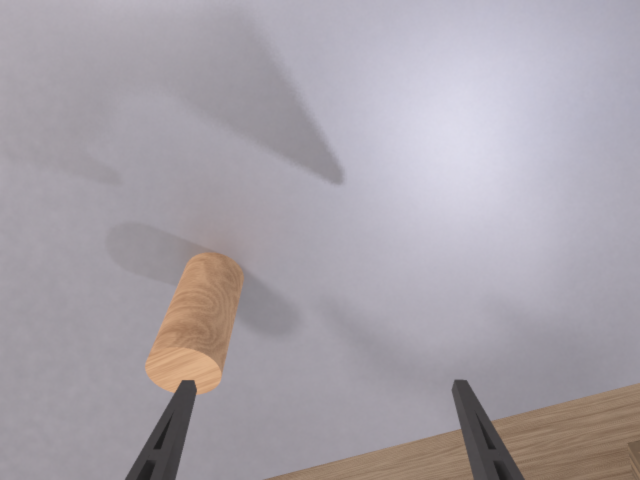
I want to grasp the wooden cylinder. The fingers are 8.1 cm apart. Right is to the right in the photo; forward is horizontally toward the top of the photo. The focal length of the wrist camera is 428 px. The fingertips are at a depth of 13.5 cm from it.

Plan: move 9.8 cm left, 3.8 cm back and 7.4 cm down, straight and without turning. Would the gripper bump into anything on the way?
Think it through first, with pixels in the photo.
Path of the gripper's tip: (324, 385) to (131, 305)
Height above the table: 8.5 cm to 1.1 cm
After 10.7 cm, a finger hits the wooden cylinder at (222, 366).
Answer: Yes

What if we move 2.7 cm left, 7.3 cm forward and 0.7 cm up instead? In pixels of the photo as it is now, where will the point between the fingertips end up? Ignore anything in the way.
(194, 189)

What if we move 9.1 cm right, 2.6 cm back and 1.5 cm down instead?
(565, 393)

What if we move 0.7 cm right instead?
(345, 385)

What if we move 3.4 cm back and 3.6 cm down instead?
(323, 362)
